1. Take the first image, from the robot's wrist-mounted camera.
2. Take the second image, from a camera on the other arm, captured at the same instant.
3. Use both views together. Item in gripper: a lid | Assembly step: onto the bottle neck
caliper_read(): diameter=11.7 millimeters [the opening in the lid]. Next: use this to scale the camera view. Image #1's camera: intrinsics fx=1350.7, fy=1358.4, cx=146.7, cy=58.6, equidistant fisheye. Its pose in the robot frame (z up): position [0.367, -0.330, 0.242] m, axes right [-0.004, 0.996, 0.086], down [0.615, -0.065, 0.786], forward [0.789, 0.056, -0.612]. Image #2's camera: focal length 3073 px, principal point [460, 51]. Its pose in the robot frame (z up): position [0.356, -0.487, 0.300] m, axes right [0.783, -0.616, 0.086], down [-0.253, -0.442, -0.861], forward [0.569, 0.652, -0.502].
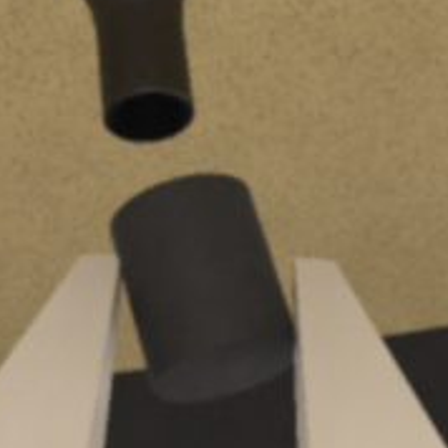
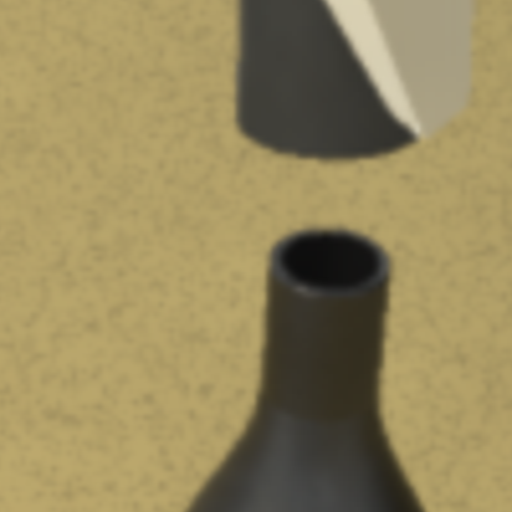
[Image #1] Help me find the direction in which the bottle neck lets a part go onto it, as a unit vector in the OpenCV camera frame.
[-0.09, -0.79, 0.61]
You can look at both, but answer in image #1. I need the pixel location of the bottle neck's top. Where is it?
[149, 117]
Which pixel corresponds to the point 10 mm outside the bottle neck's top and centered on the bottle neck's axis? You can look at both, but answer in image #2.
[338, 158]
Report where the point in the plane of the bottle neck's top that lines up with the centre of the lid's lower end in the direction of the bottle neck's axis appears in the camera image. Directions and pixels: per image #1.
[169, 120]
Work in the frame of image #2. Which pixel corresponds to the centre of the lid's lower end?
[331, 125]
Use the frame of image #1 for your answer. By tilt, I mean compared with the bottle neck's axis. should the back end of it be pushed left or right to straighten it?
left
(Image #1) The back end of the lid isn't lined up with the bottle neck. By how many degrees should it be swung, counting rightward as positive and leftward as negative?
-9°
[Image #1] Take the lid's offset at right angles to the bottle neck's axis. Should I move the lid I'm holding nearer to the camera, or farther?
I should move it nearer.
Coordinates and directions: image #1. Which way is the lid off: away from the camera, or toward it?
away
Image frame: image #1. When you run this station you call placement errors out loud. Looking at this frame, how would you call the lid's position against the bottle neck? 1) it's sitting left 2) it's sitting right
2
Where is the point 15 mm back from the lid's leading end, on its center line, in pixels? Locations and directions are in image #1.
[217, 337]
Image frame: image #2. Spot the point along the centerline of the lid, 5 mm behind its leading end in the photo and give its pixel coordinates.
[333, 68]
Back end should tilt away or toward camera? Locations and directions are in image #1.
toward
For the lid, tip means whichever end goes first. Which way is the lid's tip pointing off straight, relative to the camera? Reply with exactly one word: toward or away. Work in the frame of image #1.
toward
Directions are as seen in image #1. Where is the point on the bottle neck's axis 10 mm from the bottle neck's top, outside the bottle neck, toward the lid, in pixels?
[157, 194]
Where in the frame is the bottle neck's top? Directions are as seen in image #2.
[330, 259]
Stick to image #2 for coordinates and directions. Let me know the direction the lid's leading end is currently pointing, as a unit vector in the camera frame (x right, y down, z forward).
[-0.04, 0.94, 0.34]
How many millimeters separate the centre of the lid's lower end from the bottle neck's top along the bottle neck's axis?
12 mm
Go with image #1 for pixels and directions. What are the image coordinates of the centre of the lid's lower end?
[179, 210]
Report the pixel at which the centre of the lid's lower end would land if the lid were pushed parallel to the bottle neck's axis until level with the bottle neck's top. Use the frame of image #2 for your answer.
[322, 243]
